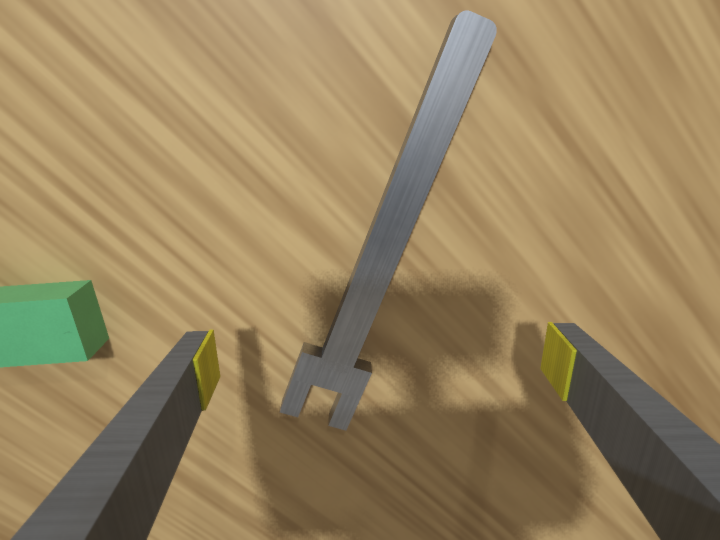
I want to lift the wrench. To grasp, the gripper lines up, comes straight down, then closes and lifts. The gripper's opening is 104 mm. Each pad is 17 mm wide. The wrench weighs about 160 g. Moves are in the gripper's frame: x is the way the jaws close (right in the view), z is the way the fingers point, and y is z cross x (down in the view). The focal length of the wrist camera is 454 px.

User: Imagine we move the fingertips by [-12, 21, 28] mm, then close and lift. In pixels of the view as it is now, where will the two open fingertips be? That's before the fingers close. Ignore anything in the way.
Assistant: [211, 361] and [478, 354]

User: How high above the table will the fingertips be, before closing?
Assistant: 15 mm

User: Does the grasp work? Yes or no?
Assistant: No

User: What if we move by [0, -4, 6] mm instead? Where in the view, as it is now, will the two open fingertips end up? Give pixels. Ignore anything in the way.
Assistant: [220, 334] and [538, 327]

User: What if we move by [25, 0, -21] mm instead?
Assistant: [288, 392] and [661, 382]
